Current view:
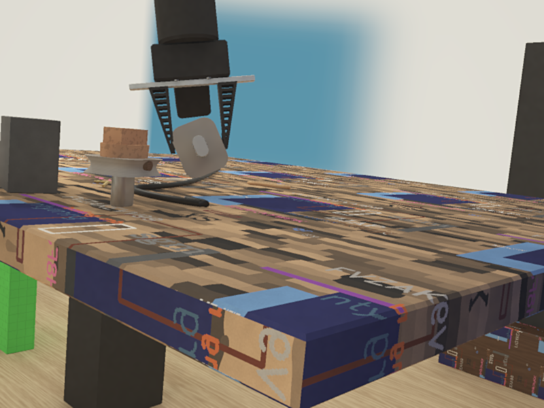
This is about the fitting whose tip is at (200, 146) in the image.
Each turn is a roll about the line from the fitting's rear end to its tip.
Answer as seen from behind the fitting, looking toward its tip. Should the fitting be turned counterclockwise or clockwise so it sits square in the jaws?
Counterclockwise

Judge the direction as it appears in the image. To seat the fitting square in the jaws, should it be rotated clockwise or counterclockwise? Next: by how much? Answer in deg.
17° clockwise

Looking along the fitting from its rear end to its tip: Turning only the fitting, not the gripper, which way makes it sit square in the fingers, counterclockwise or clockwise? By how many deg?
17° counterclockwise
